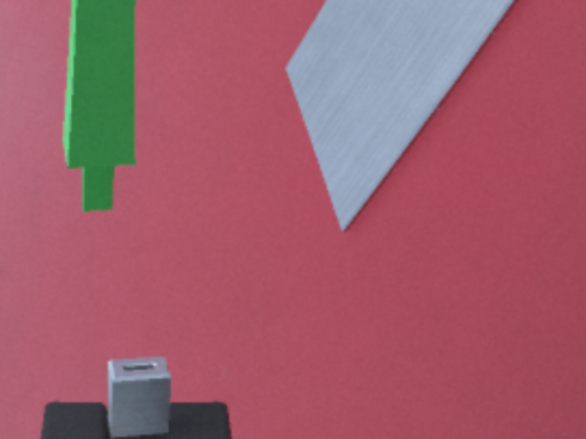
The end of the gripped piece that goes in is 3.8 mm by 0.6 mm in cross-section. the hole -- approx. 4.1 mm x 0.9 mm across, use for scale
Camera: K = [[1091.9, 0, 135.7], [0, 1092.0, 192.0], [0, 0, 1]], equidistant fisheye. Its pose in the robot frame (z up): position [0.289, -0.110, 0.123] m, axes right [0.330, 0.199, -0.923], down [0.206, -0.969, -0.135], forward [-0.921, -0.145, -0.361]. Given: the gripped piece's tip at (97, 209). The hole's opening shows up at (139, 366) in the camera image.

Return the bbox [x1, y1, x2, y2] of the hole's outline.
[123, 363, 155, 370]

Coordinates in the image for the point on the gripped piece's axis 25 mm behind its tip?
(102, 33)

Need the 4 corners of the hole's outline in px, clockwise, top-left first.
(123, 365), (154, 363), (155, 367), (124, 370)

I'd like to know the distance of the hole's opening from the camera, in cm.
13.9 cm

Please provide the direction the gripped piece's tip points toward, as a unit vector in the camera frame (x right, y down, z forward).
[-0.04, 0.77, 0.64]

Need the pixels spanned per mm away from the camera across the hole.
4.9

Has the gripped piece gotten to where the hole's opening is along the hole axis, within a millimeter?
No

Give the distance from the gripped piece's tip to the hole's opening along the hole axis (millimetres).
20 mm

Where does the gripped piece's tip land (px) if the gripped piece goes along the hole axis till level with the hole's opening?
(97, 339)

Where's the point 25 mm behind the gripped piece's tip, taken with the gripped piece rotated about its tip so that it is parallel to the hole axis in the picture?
(98, 14)

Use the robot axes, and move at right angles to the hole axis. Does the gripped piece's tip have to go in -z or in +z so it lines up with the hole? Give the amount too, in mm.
-z, 4 mm

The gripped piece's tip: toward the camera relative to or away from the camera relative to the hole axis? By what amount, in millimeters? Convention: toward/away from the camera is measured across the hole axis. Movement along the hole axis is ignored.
Away, 6 mm

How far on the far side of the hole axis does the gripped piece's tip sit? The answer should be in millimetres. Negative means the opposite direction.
6

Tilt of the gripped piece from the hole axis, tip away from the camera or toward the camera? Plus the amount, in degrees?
Away, 11°

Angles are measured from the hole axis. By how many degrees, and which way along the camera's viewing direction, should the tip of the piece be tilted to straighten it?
11° toward the camera

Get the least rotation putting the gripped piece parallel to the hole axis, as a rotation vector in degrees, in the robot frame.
[-2, -2, 10]

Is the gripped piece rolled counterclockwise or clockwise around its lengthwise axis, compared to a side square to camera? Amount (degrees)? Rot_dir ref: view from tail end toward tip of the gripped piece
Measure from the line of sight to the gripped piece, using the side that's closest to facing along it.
Hard to tell from this view: somewhere between 4° clockwise and 23° counterclockwise. I'd look again from closer, or from another side.

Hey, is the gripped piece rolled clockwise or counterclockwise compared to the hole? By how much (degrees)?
Hard to tell from this view: somewhere between 14° clockwise and 13° counterclockwise. A closer look or another angle would help.

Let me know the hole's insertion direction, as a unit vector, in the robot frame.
[-0.27, -0.92, -0.28]

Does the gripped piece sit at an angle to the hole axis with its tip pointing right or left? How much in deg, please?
Left, 1°
